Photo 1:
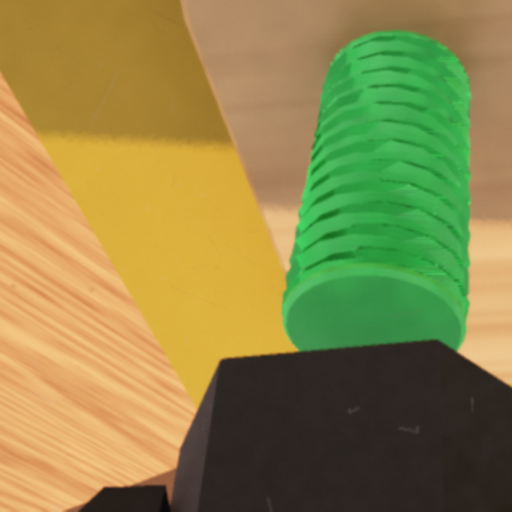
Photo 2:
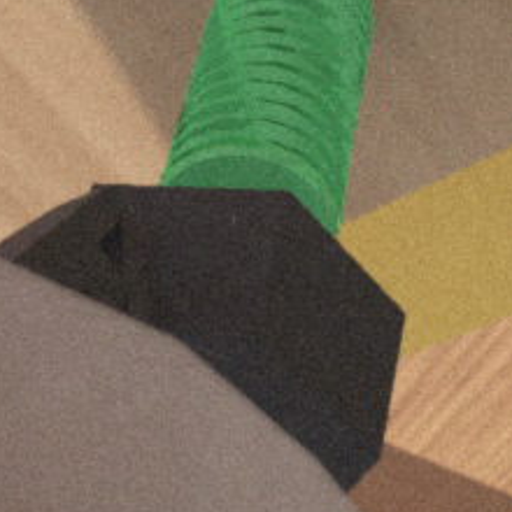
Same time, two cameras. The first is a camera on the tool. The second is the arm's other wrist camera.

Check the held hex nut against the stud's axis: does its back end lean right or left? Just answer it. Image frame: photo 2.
left
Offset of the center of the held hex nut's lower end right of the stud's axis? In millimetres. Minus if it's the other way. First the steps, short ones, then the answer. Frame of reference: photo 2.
Leading end at [219, 299], stud at [244, 224]
Gap along the axis ≈ 8.5 mm
Pushed straight on, it lands at [236, 227]
Its miss has a component of 6.8 px left
Scale that way ≈ 12.05 px/mm
Offset = 6.8 / 12.05 = 0.6 mm
So: -0.6
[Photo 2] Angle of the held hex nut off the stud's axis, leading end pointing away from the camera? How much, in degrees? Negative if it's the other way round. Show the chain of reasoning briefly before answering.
Leading end at [219, 299]
10 mm back along its center line: [190, 400]
If it were straight, that would be at [197, 394]
The difference has a component of 8.6 px farther from the camera
At about 8.59 px/mm, that's 8.6 / 8.59 = 1.0 mm
Its back end leans asin(1.0 / 10) = 6° that way, so its leading end points closer to the camera
So: -6
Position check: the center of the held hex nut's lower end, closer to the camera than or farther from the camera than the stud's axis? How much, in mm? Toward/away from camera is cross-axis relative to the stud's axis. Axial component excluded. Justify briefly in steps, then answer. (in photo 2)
Photo 2: leading end at [219, 299], stud at [244, 224]
Photo 1: leading end at [366, 429], stud at [373, 331]
Let g be the gap along the axis, d the offset away from photo 2's camera, and s the offset to the right in photo 2
s ≈ -0.6 mm
In photo 2 it looks 6.2 mm out along the axis: 0.68 g + 0.73 d = 6.2
In photo 1 it looks 0.2 mm across the axis (right is positive): 0.83 d + 0.56 s = 0.2
Solving: g = 8.4 mm, d = 0.6 mm
So: farther, 0.6 mm
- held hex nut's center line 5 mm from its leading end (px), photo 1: [364, 495]
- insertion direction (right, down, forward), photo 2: [0.17, -0.72, 0.68]
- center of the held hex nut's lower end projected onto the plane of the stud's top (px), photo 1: [375, 337]
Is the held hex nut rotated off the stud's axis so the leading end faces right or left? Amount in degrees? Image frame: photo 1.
left, 4°
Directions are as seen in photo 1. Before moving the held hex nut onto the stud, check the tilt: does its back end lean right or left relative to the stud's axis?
right
